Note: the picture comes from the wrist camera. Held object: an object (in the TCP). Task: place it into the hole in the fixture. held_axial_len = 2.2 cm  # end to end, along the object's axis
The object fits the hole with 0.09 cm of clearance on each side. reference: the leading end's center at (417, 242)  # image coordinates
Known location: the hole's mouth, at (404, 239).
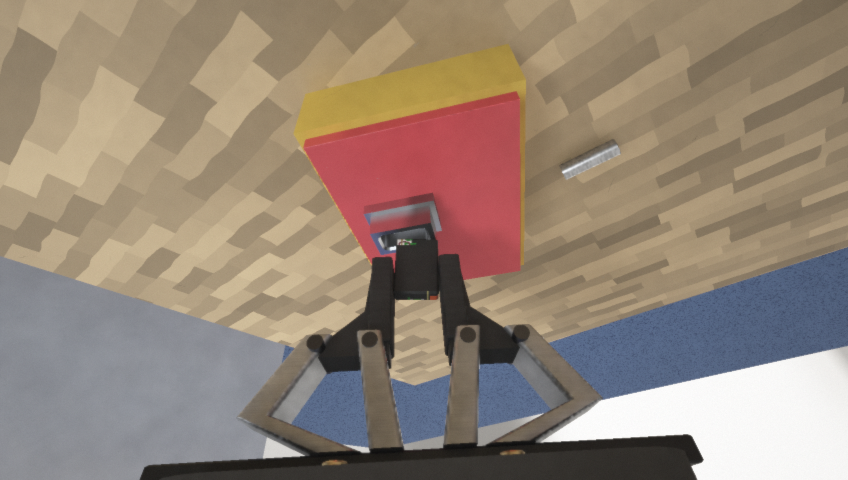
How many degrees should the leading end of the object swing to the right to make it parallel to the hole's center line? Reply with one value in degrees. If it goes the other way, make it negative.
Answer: -4

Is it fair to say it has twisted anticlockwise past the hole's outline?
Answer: No
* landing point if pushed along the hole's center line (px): (417, 241)

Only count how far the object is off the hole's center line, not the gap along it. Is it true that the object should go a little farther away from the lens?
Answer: No

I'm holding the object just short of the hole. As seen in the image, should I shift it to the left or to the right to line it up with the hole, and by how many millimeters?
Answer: To the left, 4.6 mm

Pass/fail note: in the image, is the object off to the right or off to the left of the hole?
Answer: Off to the right
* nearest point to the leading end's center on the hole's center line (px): (404, 241)
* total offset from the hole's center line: 4.8 mm
